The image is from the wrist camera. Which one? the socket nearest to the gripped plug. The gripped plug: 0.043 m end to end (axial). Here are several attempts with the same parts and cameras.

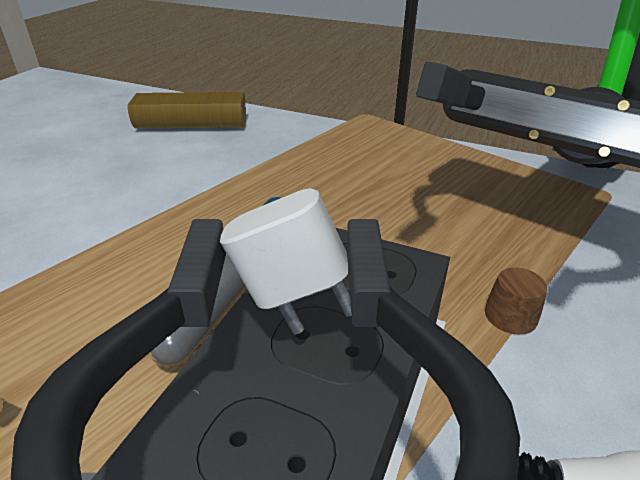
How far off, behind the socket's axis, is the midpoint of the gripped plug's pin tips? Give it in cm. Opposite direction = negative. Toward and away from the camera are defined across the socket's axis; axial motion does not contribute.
-0.2
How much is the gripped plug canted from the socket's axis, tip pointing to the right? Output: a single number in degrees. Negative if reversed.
24
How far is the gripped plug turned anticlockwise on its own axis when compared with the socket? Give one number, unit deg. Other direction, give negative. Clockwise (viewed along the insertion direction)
24
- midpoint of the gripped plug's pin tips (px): (324, 322)
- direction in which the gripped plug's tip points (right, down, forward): [0.41, 0.82, 0.39]

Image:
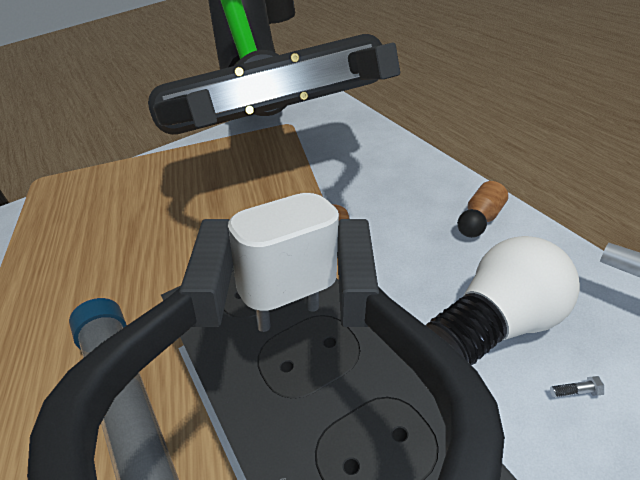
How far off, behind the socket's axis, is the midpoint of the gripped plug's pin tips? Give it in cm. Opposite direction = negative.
-0.1
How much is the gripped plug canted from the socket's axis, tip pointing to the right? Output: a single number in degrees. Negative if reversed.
-8
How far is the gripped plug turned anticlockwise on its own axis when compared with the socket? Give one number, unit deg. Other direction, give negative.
0
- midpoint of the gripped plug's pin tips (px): (288, 317)
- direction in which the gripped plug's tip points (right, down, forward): [0.00, 0.80, 0.61]
